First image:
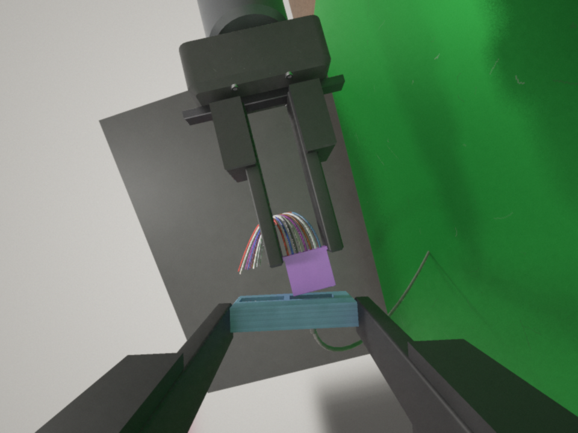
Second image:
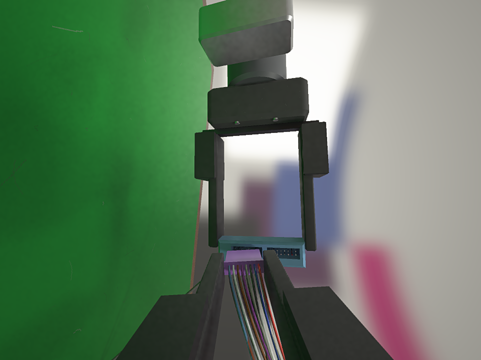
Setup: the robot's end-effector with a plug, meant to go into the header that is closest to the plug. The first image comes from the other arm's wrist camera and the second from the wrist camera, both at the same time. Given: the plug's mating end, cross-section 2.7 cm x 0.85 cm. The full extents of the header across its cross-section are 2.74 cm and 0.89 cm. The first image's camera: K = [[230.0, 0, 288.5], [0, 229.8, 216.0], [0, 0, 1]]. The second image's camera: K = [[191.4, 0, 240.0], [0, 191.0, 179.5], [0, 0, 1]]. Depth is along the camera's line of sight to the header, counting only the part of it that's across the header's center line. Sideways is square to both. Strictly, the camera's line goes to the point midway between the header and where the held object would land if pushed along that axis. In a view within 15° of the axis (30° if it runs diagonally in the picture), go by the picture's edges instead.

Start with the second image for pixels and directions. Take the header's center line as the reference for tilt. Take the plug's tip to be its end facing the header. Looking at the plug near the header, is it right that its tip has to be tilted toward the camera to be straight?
Yes

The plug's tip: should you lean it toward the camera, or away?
toward

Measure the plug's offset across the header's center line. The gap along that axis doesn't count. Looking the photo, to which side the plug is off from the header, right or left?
Left

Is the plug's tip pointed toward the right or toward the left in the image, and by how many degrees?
Toward the left, 10°

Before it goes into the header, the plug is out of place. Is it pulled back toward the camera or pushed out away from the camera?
Pushed out
